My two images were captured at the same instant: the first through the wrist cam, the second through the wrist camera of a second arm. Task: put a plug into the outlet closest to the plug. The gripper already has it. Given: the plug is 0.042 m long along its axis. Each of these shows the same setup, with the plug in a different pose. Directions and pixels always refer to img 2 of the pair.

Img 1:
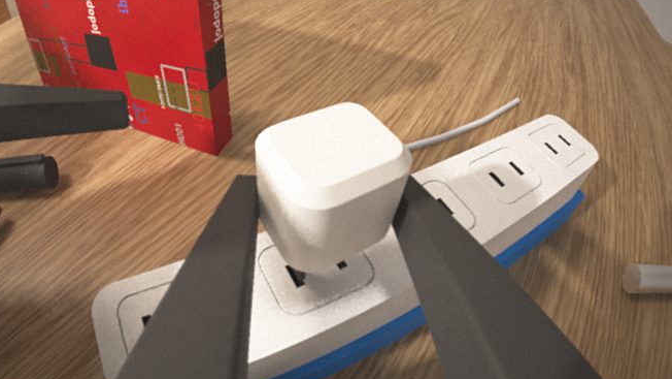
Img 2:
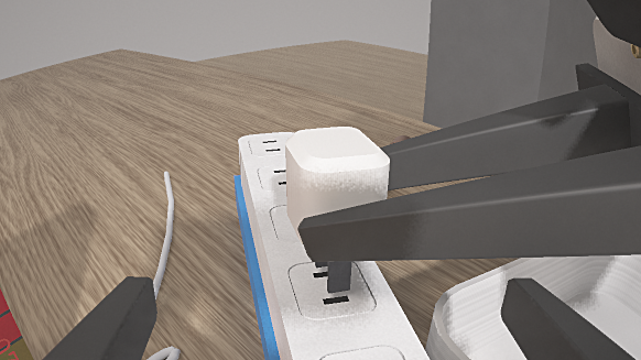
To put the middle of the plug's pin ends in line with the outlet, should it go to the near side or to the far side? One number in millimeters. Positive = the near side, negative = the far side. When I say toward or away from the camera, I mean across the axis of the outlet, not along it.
0.0
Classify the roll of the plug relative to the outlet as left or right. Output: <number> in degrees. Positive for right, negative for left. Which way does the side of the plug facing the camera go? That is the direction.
2.8
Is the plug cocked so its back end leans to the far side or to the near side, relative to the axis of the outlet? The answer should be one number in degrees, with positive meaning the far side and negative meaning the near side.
0.0
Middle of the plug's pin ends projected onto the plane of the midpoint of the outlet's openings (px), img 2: (331, 286)
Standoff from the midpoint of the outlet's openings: 3.2 mm

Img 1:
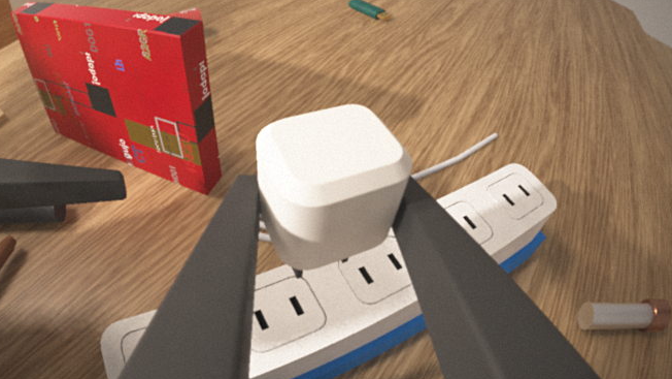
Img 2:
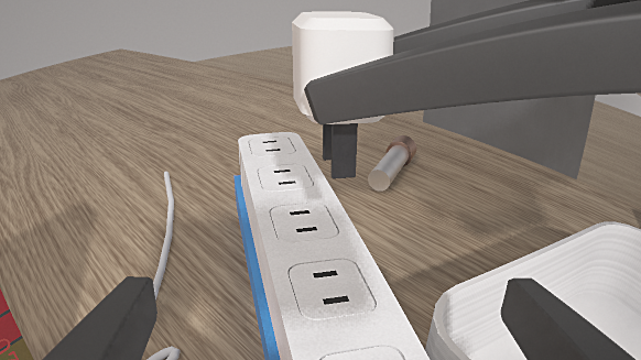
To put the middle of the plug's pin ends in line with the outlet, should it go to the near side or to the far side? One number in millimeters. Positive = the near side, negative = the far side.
9.8
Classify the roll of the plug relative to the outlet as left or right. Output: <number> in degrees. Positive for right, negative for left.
-3.7
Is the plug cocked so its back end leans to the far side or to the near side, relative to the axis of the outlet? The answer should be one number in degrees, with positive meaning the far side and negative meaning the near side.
0.0
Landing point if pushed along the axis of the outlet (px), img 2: (334, 267)
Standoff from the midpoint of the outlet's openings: 33.4 mm

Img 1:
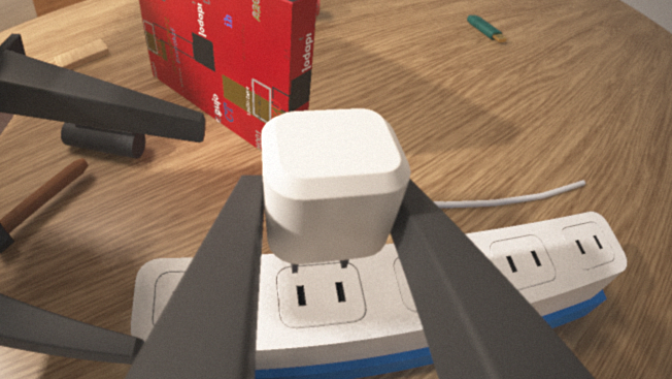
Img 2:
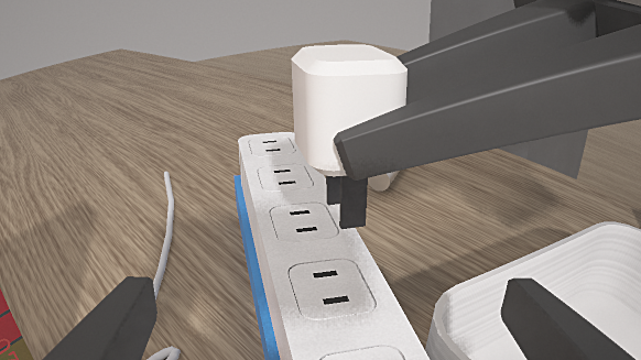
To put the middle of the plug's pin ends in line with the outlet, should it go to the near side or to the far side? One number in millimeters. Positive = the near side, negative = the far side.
-3.1
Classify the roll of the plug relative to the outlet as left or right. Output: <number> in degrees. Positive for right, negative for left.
0.5
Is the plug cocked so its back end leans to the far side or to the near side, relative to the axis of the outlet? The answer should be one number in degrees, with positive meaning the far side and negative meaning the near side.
-0.9
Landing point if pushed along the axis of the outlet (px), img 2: (341, 293)
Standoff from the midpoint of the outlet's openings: 26.0 mm

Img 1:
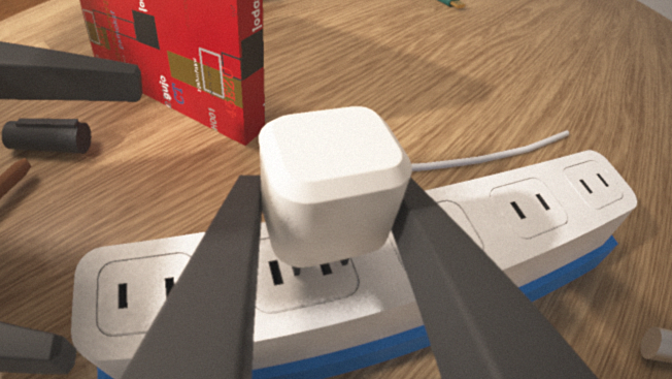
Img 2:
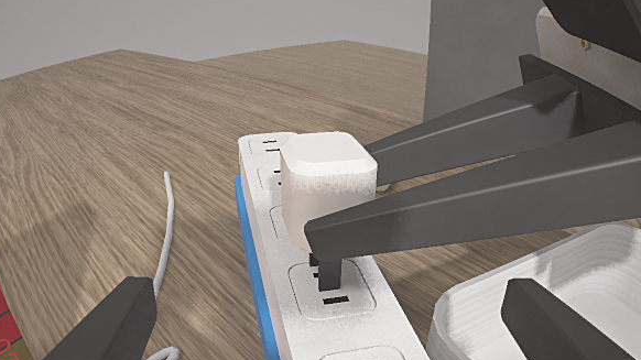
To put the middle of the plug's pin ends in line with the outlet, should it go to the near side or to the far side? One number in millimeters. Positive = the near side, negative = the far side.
4.5
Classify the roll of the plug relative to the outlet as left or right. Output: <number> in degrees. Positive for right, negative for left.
-0.1
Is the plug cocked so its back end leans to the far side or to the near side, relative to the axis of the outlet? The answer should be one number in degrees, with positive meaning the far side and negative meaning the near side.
0.0
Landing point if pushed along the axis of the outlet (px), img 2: (324, 277)
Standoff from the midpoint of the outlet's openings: 0.2 mm

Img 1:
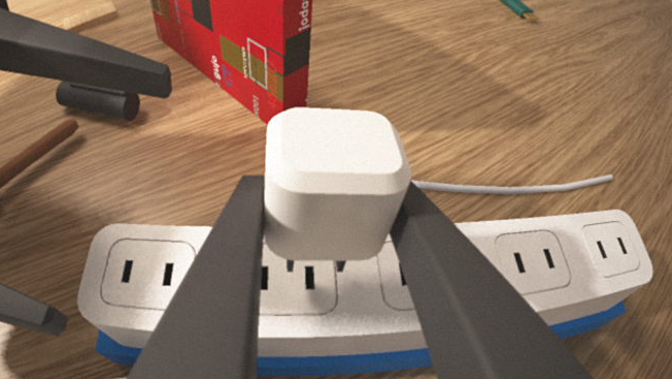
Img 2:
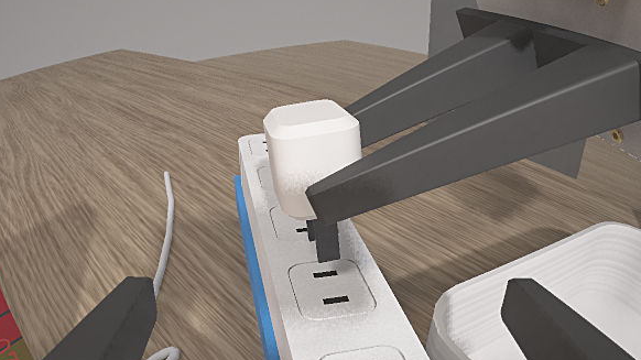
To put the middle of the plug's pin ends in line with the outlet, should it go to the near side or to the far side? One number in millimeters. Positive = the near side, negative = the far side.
6.6
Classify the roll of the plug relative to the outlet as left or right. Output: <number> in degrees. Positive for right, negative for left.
0.0
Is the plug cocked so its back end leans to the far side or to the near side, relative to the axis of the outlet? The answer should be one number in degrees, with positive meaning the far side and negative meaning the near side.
1.2
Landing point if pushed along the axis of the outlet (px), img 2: (323, 273)
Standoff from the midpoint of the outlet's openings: 8.7 mm

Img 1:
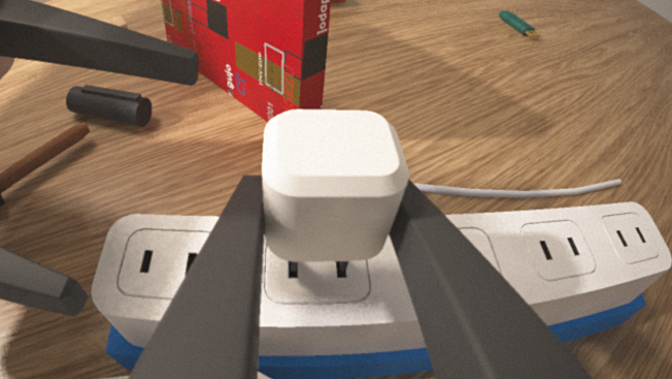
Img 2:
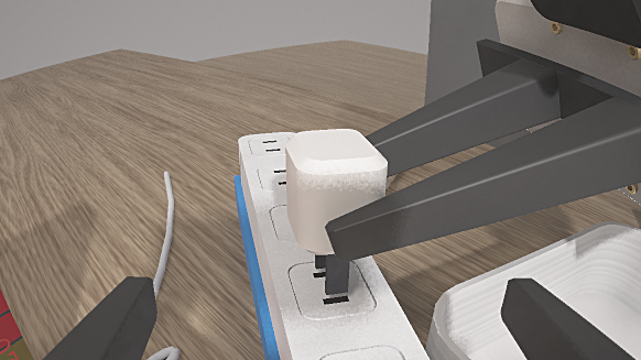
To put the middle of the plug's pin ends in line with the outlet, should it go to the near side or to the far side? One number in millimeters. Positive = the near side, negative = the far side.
0.0
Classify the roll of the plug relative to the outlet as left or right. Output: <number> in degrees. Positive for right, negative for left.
0.0
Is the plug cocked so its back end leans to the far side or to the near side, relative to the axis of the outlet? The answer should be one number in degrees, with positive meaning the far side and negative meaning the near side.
0.0
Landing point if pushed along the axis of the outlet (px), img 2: (330, 286)
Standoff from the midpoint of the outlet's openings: 2.6 mm
